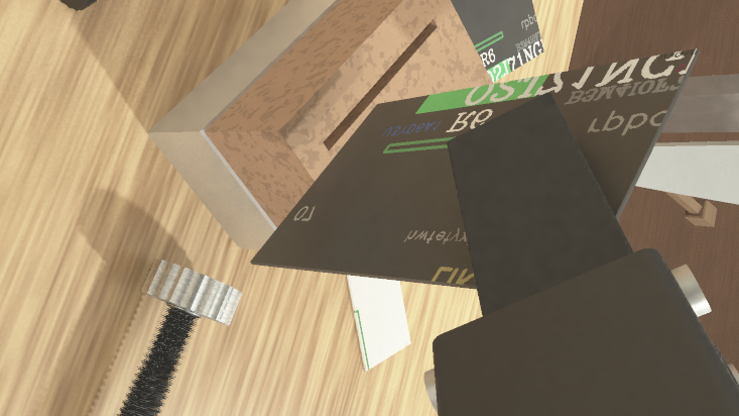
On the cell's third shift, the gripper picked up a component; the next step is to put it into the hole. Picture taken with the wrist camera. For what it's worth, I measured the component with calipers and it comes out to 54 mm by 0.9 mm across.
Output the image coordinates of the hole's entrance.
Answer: [384, 80]
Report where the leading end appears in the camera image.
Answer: [319, 178]
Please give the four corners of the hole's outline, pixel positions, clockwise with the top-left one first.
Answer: [433, 18], [437, 26], [328, 151], [322, 142]
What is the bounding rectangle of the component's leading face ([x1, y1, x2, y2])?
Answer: [253, 107, 375, 259]
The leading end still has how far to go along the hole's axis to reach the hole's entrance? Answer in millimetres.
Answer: 8.0 mm
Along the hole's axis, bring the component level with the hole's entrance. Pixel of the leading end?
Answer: [299, 176]
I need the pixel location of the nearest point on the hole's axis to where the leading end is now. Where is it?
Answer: [404, 78]
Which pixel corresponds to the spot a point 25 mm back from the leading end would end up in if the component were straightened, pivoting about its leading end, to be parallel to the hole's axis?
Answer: [391, 182]
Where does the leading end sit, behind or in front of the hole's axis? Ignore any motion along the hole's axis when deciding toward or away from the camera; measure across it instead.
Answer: in front
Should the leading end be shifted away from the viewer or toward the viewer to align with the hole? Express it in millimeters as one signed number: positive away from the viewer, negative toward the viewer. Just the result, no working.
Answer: 30.6
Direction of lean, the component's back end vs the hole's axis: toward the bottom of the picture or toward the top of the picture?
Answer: up
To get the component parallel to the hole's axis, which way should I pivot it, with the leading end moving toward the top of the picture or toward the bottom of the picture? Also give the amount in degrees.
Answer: 4.3° up
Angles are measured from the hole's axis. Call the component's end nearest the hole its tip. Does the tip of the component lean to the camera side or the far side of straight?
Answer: It leans to the far side, by 3.2°.
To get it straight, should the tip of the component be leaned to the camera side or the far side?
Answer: Lean it 3.2° to the camera side.
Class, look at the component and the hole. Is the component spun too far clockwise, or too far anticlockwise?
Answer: anticlockwise
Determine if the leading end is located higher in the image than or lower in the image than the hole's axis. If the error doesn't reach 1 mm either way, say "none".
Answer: lower
